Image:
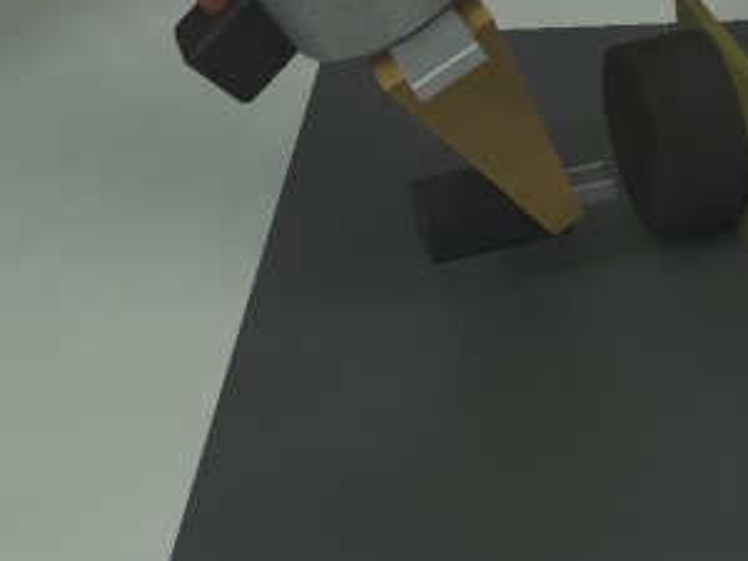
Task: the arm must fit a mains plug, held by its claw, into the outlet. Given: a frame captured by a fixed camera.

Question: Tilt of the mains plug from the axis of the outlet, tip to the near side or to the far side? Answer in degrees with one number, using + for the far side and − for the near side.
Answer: -1

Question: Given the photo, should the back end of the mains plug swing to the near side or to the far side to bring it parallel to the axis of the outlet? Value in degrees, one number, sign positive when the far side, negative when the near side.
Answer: -1

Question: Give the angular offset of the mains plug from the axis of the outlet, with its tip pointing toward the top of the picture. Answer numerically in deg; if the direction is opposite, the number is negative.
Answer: -1

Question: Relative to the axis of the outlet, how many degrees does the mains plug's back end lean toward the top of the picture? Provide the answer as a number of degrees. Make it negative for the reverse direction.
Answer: 1

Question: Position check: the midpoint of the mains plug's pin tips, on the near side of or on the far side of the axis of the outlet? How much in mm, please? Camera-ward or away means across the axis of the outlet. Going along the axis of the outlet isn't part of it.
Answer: Unclear from this view: somewhere between 26.0 mm to the near side and 10.0 mm to the near side. I'd look again from closer, or from another side.

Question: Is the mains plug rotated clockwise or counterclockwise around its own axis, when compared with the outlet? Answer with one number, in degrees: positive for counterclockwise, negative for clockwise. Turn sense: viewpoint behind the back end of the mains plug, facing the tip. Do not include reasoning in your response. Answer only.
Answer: 3
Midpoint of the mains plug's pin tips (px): [610, 179]
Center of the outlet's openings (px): [637, 164]
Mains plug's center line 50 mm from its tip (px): [461, 213]
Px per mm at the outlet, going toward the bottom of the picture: 3.0
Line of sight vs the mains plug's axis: 78°
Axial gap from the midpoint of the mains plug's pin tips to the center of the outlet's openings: 13.7 mm
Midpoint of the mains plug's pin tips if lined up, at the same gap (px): [598, 173]
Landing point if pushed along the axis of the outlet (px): [649, 170]
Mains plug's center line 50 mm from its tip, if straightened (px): [462, 215]
